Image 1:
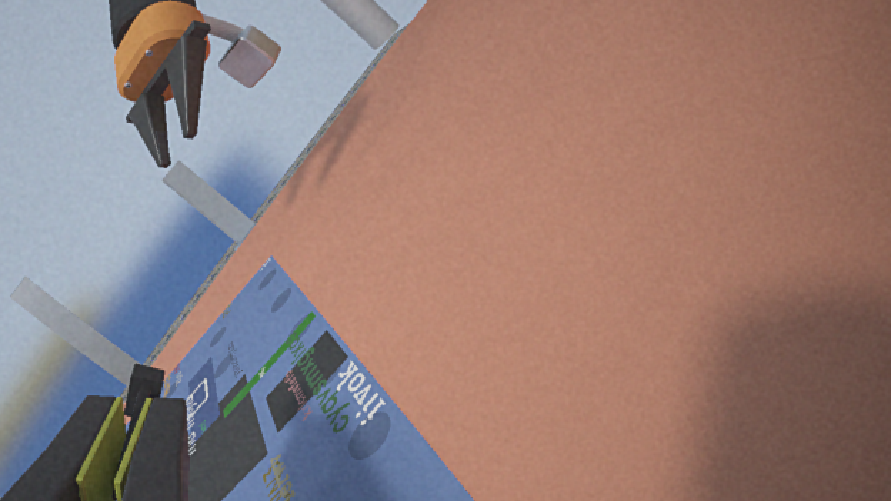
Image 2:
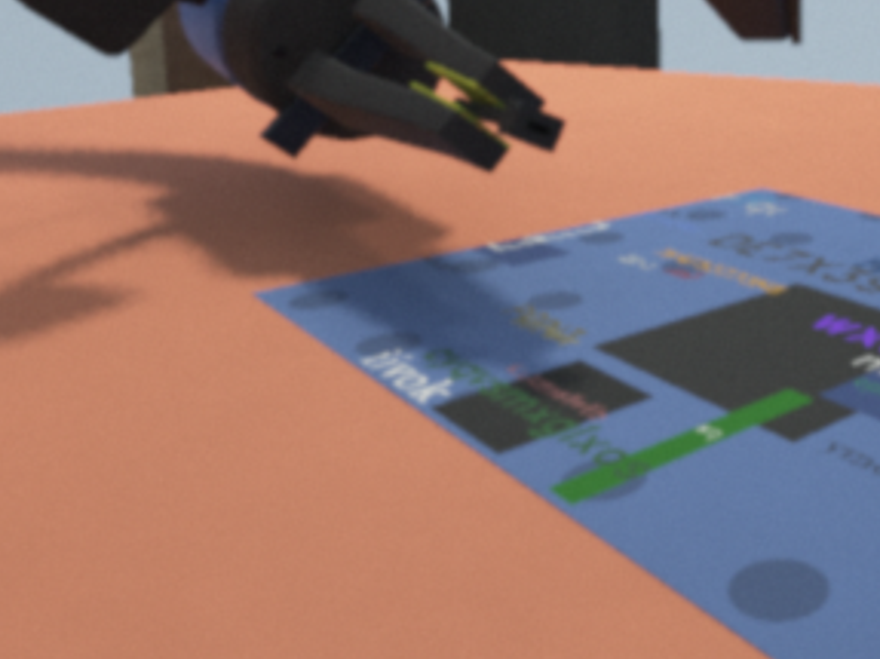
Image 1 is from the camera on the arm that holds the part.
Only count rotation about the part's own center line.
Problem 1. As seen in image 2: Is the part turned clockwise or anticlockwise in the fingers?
anticlockwise
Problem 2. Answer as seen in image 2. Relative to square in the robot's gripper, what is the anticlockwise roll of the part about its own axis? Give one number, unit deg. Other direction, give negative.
15
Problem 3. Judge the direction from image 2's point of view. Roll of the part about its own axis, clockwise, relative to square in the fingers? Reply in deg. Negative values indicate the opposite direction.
-15
